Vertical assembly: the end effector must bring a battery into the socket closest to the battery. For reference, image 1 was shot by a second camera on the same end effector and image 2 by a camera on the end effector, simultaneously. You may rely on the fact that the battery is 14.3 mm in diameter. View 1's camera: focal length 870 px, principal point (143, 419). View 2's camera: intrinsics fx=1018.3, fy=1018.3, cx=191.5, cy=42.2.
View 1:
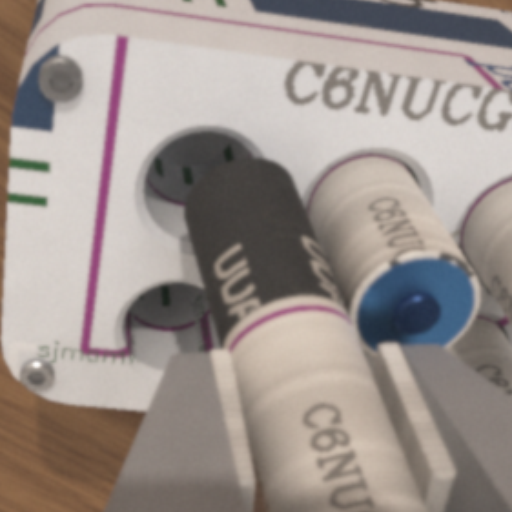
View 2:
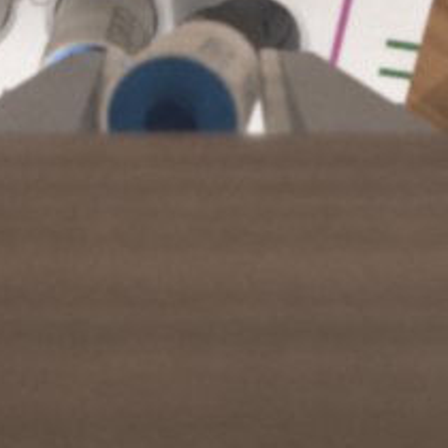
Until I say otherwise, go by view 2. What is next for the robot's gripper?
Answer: Tilt the battery's tail end 5° right and 16° away from the camera, pivoting on its tip. Shift the battery 4 mm right. Then guide it straight in.
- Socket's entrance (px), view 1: (203, 193)
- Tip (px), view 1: (239, 202)
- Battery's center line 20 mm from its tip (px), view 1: (279, 321)
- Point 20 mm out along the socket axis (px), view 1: (219, 272)
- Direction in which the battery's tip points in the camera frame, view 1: [-0.16, -0.81, 0.57]
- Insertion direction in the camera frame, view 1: [-0.03, -0.63, 0.77]
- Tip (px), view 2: (222, 53)
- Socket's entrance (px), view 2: (250, 45)
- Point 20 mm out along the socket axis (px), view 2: (258, 105)
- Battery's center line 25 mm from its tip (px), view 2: (201, 81)
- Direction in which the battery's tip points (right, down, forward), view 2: [0.13, -0.12, 0.98]
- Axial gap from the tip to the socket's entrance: 3 mm
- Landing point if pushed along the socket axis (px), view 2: (221, 45)
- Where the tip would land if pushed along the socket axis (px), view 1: (236, 192)
